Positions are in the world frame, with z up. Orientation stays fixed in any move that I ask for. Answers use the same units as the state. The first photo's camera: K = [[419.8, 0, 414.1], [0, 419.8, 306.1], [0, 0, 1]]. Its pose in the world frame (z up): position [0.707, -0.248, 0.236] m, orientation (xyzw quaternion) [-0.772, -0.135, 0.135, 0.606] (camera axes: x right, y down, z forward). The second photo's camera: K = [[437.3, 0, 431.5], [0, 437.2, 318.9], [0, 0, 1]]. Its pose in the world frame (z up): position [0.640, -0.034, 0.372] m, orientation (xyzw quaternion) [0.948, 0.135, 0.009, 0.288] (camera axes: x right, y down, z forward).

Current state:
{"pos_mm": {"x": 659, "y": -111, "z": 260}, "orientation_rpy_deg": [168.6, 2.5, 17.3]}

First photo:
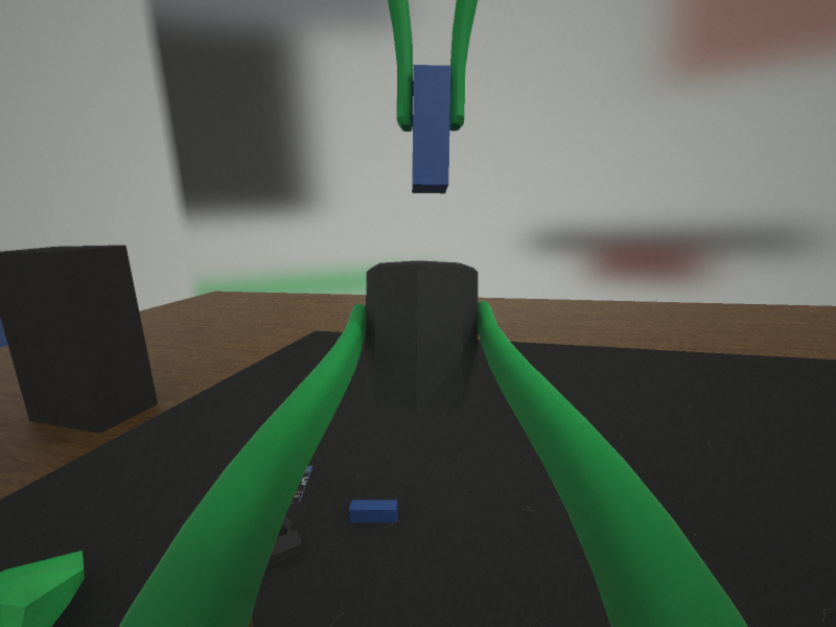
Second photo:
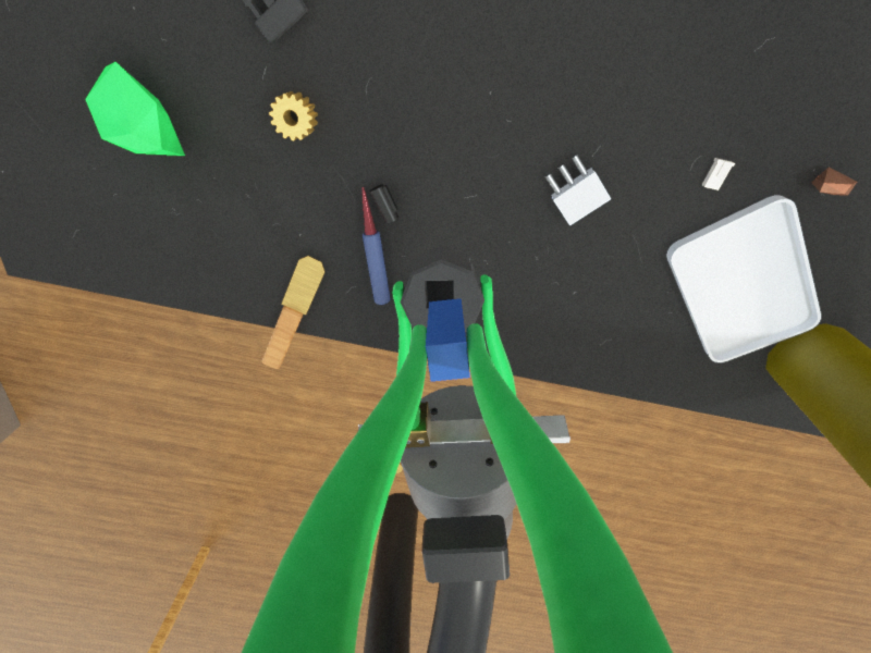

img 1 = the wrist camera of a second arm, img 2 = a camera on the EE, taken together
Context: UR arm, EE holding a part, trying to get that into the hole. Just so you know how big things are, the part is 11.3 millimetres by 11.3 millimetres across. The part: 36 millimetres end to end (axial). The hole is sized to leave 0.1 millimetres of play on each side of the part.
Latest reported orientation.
[168.6, 2.5, 17.3]

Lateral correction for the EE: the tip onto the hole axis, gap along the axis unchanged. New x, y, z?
{"x": 656, "y": -111, "z": 260}
